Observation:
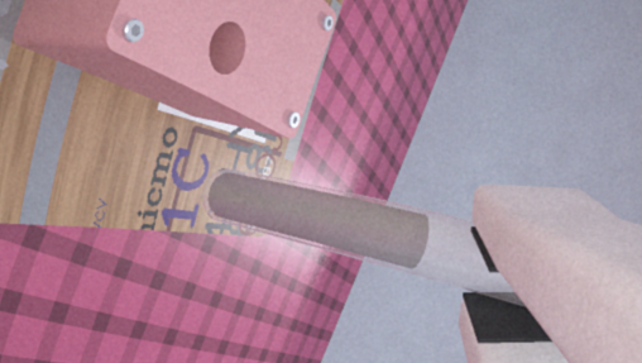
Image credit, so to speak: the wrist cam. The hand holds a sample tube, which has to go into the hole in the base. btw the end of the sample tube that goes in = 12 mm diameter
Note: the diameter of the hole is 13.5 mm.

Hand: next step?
Swing the sample tube's rear end 4° down in the image, pivoting on its tip. Shift the sample tube 33.9 mm up in the image and 8.0 mm farther from the camera. Then slide it straight in.
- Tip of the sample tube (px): (219, 193)
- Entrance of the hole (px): (227, 48)
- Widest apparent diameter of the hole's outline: 54 px
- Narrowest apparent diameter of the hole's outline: 36 px
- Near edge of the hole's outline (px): (210, 41)
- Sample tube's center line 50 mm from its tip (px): (430, 244)
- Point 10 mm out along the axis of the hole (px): (259, 51)
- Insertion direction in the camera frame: [-0.85, -0.33, 0.41]
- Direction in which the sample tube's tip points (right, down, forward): [-0.85, -0.27, 0.45]
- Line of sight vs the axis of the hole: 49°
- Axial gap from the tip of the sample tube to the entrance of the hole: 14.3 mm
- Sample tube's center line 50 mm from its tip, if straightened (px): (427, 263)
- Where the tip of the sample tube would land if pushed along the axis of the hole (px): (175, 179)
